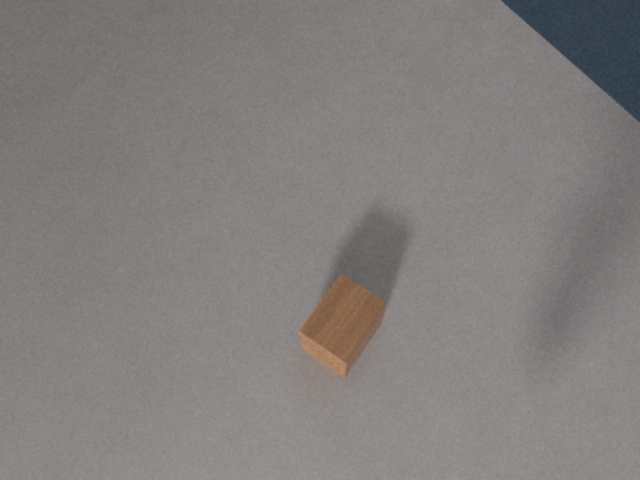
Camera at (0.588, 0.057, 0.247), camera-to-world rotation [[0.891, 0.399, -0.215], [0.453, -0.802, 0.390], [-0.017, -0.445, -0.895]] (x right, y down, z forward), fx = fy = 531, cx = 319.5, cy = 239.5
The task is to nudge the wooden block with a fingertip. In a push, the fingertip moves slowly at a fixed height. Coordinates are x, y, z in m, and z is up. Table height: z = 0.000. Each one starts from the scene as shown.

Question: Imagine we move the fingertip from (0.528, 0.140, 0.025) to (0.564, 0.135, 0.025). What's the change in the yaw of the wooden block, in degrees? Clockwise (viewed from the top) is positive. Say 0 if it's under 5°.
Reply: 47

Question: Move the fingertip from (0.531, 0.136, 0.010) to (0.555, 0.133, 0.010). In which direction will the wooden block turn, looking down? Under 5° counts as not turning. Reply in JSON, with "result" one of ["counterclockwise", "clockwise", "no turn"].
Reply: {"result": "clockwise"}

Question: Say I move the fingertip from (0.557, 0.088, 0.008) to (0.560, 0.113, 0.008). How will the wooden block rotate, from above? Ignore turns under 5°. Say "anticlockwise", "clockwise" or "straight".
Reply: straight

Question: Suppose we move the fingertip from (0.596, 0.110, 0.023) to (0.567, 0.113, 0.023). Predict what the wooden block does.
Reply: It slides, and turns clockwise by about 20° (seen from above).

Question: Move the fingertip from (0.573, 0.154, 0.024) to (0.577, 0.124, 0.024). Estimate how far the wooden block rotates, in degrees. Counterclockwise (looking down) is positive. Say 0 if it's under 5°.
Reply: -48
